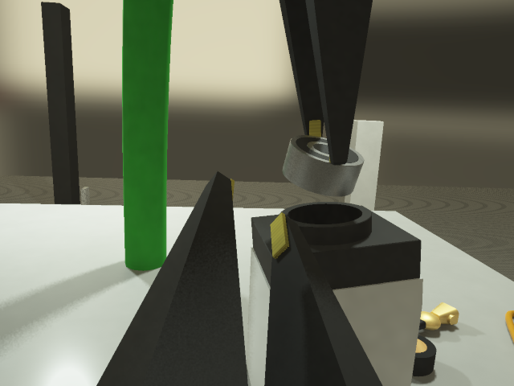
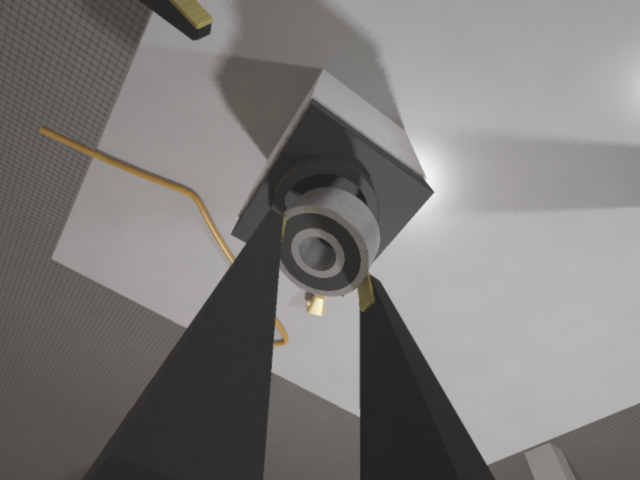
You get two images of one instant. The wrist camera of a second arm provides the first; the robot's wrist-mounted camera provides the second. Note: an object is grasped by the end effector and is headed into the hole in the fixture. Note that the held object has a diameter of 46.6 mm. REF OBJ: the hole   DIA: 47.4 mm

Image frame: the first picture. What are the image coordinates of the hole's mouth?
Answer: (324, 213)

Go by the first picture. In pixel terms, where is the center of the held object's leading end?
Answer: (317, 178)

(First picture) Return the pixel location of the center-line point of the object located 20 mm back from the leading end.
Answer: (327, 149)

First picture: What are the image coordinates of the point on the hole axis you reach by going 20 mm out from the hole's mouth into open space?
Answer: (323, 182)

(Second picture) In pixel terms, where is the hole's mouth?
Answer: (325, 216)

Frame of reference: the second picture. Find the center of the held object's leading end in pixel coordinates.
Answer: (332, 232)

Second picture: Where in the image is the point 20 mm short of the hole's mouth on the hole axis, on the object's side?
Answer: (325, 232)

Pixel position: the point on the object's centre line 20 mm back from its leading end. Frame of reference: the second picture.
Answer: (317, 254)

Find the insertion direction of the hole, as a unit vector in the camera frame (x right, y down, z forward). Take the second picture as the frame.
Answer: [0.00, -0.48, 0.88]

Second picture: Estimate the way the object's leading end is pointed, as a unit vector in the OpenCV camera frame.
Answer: [0.36, -0.48, 0.80]

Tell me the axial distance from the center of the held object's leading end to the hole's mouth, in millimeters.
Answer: 23 mm

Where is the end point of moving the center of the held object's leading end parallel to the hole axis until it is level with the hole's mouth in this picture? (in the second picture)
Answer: (331, 213)

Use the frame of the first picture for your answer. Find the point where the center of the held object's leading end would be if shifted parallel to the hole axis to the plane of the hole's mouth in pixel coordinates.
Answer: (318, 212)

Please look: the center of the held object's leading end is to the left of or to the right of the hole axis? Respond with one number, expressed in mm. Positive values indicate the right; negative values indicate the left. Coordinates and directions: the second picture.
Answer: 4

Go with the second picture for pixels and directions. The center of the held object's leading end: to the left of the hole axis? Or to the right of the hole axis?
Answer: Right

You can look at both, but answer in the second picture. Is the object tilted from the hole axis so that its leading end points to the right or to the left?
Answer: Right

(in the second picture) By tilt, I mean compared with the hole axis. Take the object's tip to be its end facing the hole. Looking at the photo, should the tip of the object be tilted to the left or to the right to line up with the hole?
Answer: To the left.

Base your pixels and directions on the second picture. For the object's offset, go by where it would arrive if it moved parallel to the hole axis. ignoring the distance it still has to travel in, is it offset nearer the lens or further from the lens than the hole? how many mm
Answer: nearer the lens, 1 mm
